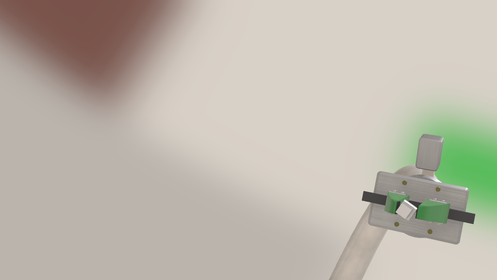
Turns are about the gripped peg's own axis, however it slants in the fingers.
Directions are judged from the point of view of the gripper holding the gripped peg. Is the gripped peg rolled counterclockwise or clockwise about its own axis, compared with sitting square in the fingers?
counterclockwise
